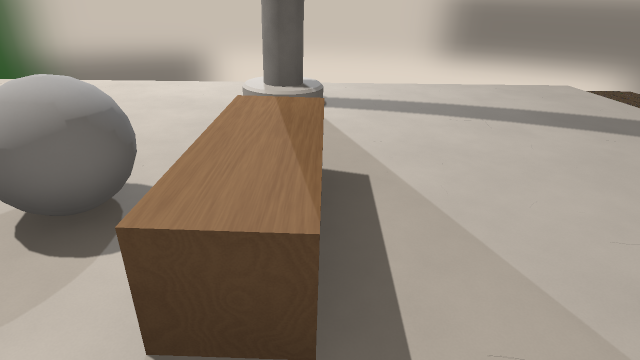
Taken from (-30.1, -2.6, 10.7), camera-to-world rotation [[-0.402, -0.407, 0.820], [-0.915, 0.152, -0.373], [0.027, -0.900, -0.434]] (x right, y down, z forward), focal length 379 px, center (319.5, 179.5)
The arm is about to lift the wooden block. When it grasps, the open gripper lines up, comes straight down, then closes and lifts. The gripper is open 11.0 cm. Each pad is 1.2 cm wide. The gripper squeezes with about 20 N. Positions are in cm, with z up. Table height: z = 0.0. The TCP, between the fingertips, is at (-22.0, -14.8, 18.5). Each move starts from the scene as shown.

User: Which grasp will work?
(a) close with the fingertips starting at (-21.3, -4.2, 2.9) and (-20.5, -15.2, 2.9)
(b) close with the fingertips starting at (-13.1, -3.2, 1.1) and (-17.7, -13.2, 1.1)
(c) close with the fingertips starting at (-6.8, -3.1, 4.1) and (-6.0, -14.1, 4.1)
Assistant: (b)

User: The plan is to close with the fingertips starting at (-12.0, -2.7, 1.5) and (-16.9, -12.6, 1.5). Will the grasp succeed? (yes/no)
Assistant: yes

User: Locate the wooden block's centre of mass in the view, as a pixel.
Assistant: (263, 185)

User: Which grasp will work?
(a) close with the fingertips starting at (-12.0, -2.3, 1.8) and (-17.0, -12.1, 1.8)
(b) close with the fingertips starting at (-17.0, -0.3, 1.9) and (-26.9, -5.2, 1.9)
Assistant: (a)

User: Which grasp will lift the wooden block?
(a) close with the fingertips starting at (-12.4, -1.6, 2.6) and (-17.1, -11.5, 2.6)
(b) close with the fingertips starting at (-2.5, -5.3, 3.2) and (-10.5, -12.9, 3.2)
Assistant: (a)

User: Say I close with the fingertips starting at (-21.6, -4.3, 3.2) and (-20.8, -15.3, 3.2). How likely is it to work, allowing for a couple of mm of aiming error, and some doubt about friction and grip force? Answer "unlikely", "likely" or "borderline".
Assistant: unlikely
